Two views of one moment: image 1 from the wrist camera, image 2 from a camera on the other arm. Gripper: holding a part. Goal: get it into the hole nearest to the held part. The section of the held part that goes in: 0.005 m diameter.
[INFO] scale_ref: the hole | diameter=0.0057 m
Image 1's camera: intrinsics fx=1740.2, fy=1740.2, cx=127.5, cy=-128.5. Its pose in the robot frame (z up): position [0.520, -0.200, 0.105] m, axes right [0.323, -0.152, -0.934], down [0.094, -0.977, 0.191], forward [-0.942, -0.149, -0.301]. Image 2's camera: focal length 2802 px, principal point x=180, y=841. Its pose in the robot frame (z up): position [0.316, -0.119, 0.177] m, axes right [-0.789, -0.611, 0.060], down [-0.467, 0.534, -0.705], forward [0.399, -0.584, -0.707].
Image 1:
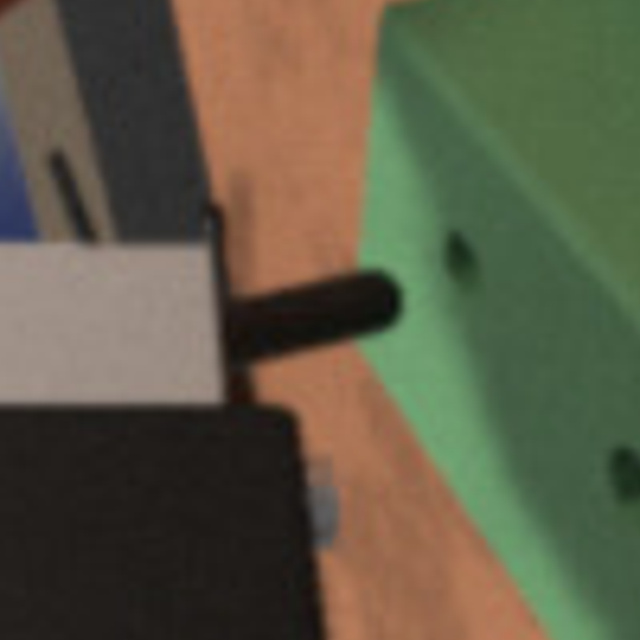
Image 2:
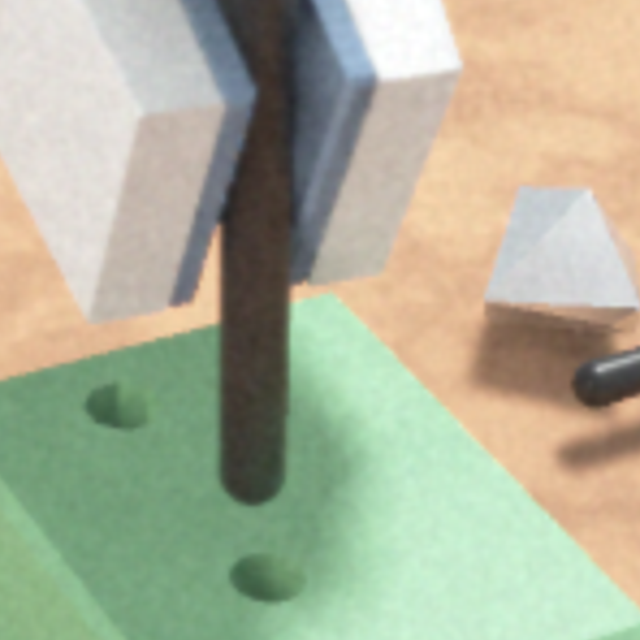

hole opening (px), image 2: x=267, y=577
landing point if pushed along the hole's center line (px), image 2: x=245, y=567
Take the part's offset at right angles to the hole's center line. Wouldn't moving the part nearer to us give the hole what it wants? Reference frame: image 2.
Yes
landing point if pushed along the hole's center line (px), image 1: x=475, y=272
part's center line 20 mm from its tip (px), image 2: x=254, y=267
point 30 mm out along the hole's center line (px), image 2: x=305, y=228
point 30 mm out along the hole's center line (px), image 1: x=104, y=372
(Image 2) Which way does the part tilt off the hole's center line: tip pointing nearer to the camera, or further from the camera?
further
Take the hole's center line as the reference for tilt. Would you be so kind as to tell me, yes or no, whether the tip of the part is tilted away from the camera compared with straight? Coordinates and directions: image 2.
Yes
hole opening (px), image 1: x=462, y=266
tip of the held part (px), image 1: x=400, y=294
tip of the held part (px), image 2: x=252, y=497
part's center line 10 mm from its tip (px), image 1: x=282, y=322
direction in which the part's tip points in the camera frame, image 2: [0.01, 0.68, 0.73]
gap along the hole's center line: 7 mm
